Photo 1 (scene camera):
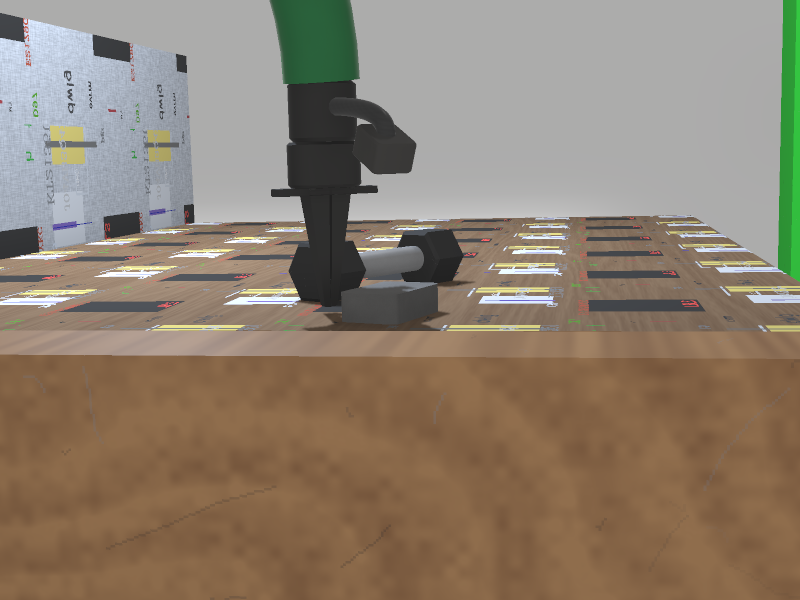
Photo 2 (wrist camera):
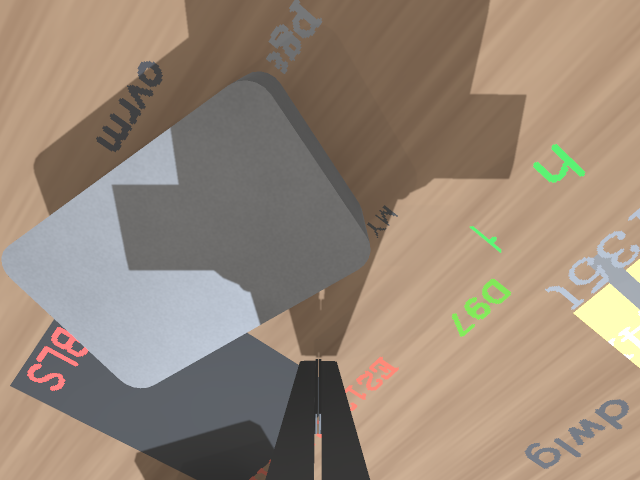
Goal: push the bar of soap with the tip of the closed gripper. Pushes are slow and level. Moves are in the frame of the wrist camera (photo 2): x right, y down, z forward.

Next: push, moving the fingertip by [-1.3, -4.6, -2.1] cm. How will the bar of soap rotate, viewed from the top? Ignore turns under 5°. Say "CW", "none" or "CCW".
CCW

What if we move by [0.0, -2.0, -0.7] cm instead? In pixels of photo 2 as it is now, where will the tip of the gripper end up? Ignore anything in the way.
[318, 307]

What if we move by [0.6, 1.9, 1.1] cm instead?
[336, 415]

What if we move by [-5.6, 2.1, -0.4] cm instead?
[131, 443]
